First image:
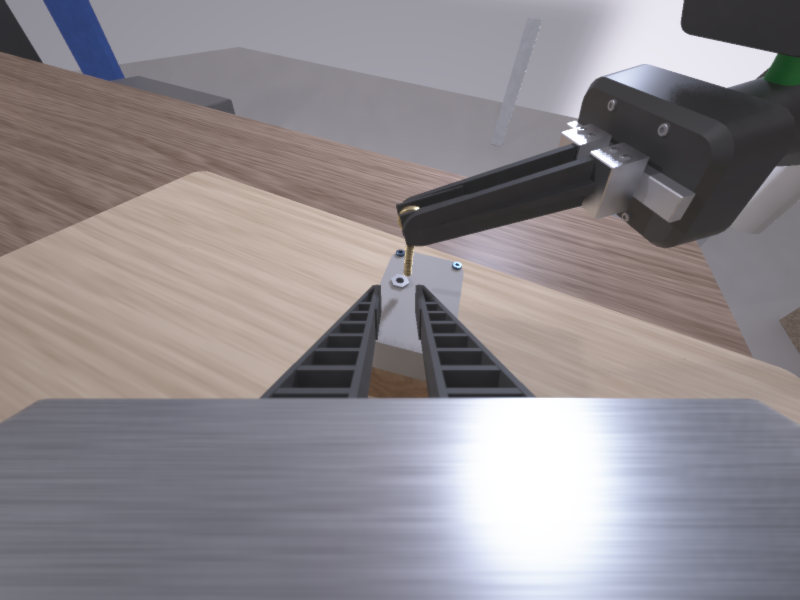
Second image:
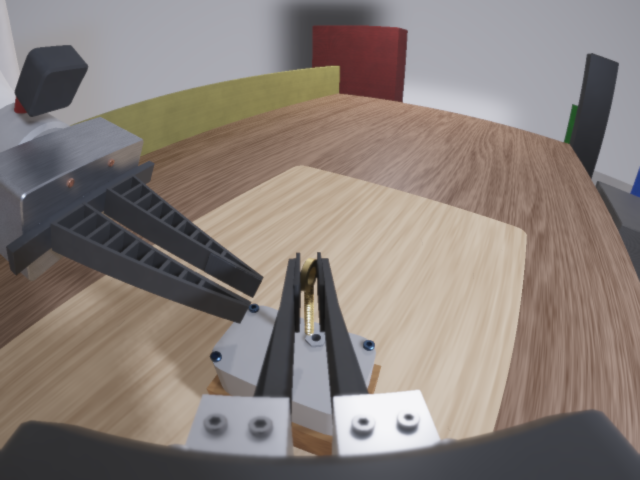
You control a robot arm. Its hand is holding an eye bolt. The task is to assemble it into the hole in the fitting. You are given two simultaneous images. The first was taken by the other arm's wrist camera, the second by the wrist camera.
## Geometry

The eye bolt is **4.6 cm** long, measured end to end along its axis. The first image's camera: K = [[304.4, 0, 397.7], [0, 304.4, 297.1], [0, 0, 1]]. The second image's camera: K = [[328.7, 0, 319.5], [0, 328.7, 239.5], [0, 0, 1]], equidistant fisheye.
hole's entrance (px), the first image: (399, 280)
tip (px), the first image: (407, 274)
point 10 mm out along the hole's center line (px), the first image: (401, 268)
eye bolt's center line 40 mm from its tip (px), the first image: (412, 217)
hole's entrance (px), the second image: (316, 337)
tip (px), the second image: (309, 332)
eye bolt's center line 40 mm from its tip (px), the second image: (308, 271)
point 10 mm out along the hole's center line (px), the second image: (316, 325)
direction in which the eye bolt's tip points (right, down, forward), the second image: [-0.02, 0.85, 0.53]
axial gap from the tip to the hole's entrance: 8 mm
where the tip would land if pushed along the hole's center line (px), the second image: (309, 342)
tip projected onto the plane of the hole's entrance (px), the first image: (405, 284)
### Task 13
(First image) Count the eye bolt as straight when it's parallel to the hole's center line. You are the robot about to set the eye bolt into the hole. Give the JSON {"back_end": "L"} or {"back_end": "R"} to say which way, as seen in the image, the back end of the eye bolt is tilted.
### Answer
{"back_end": "L"}
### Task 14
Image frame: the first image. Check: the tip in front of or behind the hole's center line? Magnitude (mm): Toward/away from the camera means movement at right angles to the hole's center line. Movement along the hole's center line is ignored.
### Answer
in front, 3 mm
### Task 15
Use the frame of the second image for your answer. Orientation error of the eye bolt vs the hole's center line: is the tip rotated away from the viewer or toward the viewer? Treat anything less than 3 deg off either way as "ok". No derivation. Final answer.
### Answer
ok
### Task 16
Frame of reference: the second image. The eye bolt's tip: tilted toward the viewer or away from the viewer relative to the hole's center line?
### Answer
toward
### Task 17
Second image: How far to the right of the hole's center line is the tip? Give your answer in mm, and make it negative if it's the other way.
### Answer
-4
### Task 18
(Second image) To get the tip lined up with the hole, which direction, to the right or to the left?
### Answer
right
